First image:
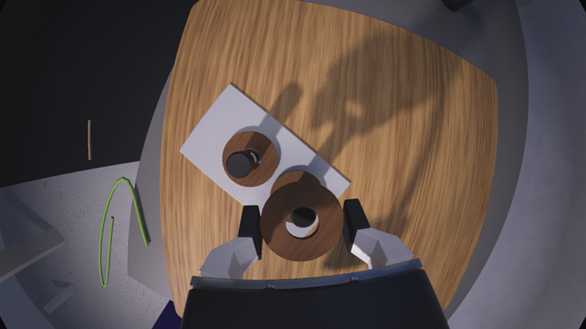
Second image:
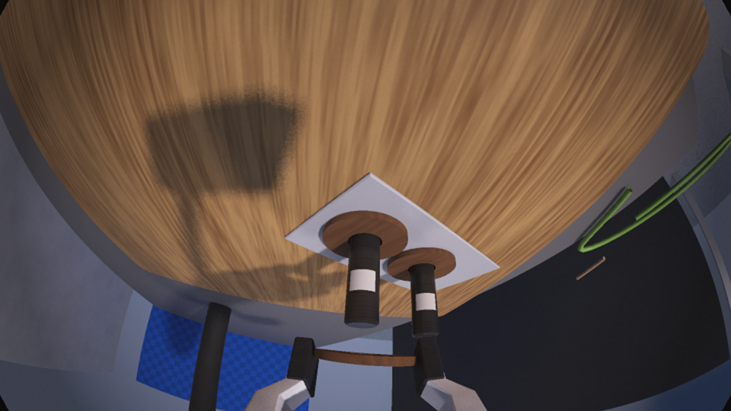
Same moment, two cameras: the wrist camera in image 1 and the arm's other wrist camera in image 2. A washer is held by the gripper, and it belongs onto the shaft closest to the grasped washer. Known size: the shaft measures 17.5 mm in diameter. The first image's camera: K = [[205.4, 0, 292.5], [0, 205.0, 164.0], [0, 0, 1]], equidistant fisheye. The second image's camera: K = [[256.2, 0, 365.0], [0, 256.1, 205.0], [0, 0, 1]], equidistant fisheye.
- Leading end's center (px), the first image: [302, 221]
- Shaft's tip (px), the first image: [303, 216]
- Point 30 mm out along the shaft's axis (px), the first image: [310, 236]
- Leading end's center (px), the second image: [365, 353]
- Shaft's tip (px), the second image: [361, 325]
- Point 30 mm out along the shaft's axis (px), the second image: [358, 384]
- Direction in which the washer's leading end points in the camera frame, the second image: [0.08, -0.84, 0.53]
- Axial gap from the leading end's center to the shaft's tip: 14.2 mm
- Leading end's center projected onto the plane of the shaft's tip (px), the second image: [366, 326]
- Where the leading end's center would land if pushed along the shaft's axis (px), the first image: [299, 213]
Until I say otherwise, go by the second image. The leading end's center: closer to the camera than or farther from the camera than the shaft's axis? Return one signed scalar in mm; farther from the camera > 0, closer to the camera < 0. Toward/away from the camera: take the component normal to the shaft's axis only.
2.3
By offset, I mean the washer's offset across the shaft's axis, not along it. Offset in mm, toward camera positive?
-2.3 mm
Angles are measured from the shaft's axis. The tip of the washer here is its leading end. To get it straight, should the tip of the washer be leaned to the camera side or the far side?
Lean it 6° to the far side.
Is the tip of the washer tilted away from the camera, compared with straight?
No
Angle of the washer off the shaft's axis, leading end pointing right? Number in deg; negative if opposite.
2
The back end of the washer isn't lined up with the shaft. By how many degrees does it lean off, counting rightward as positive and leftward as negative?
-2°
